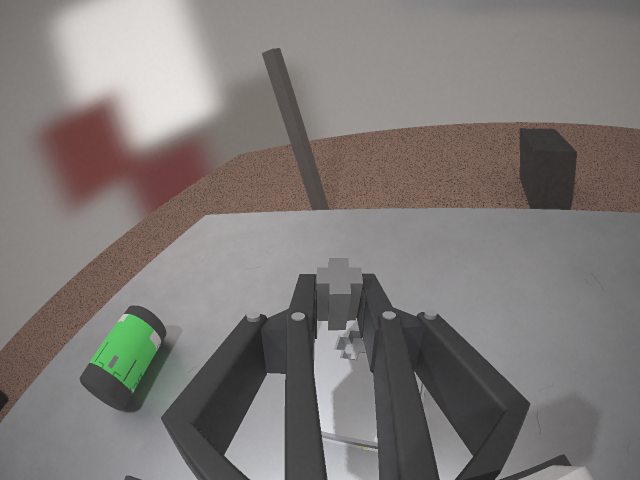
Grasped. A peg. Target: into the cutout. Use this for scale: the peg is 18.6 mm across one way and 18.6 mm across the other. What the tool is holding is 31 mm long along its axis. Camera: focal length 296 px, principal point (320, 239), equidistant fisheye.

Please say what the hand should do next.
Swing the peg's tail end 15° left and 12° away from the camera, pivoting on its tip. Roll it 18° clockwise, as seen from its tail end. Shift the peg 1.3 mm right and 1.3 mm away from the camera. Then slide it straight in.
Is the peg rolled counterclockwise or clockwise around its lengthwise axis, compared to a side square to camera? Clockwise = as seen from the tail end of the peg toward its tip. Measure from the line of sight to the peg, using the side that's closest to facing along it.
Counterclockwise
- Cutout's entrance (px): (352, 343)
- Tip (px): (336, 313)
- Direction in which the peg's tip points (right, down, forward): [0.00, 0.70, 0.71]
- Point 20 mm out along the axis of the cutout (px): (344, 325)
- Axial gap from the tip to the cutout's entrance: 33.4 mm
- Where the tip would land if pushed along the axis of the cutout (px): (351, 346)
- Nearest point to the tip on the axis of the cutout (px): (337, 310)
